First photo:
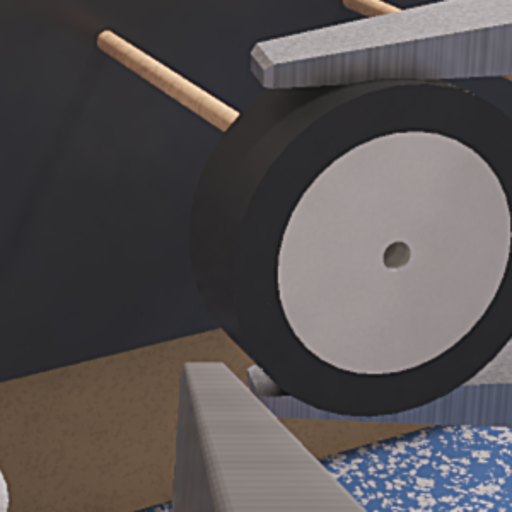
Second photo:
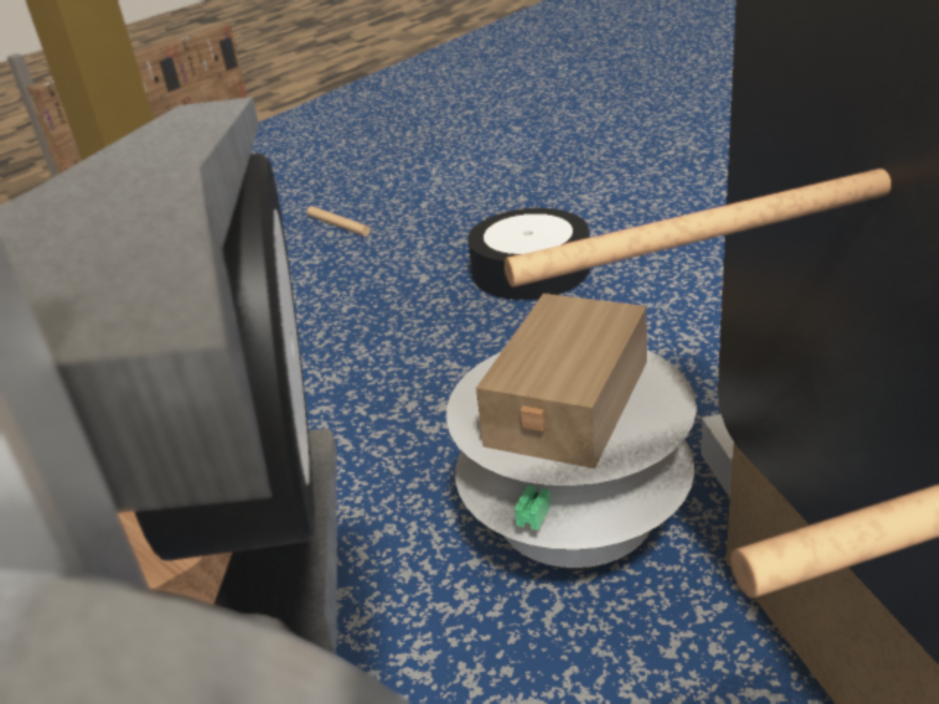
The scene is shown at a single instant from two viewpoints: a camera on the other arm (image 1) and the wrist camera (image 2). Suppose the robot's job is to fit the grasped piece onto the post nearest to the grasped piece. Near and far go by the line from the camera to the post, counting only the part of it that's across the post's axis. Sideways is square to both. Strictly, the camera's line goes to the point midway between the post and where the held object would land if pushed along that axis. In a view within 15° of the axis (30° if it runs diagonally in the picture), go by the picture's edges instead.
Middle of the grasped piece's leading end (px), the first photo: (339, 216)
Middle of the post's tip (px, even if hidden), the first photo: (244, 131)
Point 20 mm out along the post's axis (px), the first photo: (311, 174)
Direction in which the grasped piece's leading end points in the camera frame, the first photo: [-0.26, -0.28, 0.92]
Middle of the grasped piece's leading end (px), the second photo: (292, 347)
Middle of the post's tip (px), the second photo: (509, 272)
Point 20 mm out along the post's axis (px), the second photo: (355, 309)
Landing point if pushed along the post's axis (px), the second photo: (510, 293)
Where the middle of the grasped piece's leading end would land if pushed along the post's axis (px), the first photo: (242, 150)
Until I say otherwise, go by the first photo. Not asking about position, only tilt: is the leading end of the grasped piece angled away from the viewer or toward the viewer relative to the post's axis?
Away
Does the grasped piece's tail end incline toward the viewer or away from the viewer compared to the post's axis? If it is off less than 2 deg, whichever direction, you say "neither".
Toward
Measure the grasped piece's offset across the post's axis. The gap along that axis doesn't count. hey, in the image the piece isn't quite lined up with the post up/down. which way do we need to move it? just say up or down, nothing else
up
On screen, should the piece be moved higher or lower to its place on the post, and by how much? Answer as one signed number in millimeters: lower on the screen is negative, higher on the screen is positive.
+2.7 mm
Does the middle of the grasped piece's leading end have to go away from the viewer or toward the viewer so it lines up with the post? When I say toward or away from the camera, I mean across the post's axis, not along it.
Toward
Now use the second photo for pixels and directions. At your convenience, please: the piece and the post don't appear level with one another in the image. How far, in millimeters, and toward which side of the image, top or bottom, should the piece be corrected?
Toward the top, 2.7 mm
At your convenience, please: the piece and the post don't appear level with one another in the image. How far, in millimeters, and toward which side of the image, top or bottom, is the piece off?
Toward the bottom, 2.7 mm
